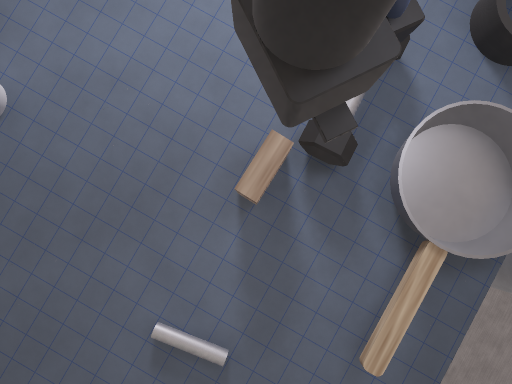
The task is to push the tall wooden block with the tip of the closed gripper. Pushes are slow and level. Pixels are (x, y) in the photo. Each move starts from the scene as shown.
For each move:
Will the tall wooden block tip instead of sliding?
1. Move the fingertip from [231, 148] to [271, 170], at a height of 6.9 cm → Yes
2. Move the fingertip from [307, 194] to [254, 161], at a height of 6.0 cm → Yes
